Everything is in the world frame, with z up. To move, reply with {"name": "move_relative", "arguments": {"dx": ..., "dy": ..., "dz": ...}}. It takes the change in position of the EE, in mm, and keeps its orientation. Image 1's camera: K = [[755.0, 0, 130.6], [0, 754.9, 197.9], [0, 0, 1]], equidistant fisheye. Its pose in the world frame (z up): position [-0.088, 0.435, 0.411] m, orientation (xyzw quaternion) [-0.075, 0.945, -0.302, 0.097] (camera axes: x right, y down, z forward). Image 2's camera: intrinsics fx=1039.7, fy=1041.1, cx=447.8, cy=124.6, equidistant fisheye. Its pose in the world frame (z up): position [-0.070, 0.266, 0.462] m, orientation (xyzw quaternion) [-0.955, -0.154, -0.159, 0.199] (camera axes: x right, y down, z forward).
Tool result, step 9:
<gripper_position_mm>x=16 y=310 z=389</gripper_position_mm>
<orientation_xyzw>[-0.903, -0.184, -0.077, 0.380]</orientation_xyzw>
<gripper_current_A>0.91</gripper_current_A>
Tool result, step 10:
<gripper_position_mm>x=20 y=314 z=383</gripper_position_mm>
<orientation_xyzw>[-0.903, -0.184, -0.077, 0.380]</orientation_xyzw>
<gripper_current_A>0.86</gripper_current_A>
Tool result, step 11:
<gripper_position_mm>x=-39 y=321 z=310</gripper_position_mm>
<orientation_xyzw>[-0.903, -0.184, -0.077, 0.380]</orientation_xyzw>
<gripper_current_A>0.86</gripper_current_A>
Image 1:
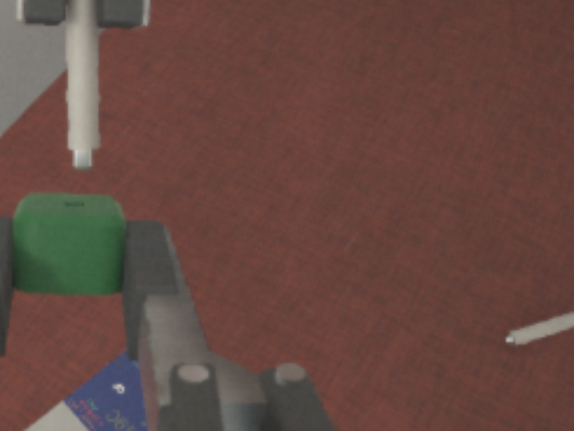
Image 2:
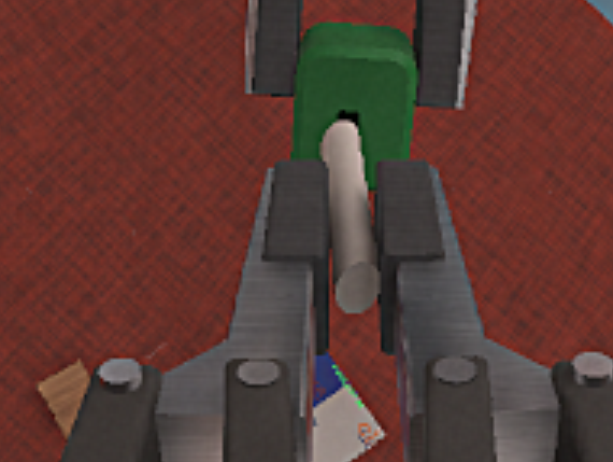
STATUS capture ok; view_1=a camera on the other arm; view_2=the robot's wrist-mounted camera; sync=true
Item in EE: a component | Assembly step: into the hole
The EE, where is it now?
x=-39 y=321 z=310
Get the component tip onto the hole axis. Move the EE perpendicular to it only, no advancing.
{"name": "move_relative", "arguments": {"dx": 2, "dy": 0, "dz": 0}}
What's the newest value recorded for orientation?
[-0.903, -0.184, -0.077, 0.380]
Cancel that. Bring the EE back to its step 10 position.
{"name": "move_relative", "arguments": {"dx": 59, "dy": -7, "dz": 73}}
